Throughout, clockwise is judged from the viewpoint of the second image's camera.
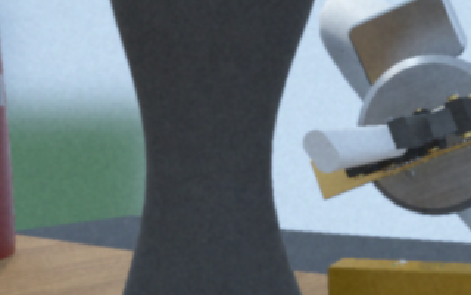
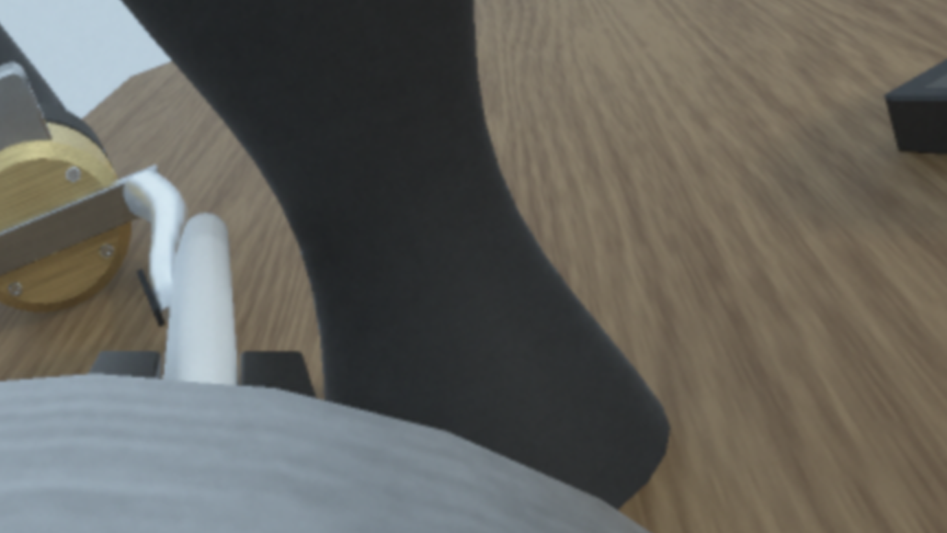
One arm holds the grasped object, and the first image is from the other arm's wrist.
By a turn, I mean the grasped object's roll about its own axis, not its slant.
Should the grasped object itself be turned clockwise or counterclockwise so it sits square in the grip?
Counterclockwise

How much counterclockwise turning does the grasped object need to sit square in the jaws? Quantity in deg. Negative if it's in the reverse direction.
18
